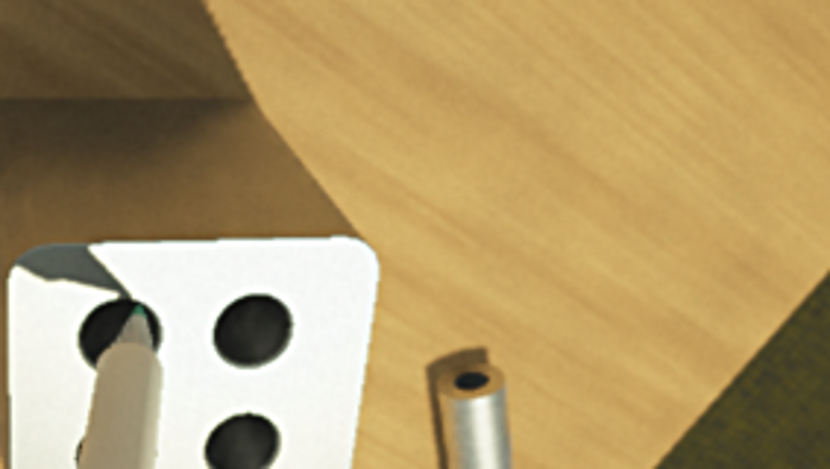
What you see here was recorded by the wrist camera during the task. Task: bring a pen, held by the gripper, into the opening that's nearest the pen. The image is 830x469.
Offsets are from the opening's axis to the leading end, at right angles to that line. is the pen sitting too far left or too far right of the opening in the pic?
too far right

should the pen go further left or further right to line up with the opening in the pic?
further left

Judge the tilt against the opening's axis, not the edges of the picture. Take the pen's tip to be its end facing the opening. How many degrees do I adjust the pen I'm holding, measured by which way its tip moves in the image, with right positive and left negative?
-13°

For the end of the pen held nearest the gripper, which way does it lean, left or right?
left

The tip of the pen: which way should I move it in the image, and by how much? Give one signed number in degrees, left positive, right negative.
13°

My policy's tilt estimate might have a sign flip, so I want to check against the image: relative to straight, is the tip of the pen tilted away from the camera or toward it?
The tip is tilted away from the camera.

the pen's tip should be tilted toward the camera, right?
yes

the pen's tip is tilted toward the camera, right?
no

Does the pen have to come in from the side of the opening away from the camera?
No

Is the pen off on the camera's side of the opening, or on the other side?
the camera's side

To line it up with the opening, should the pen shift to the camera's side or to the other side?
the other side
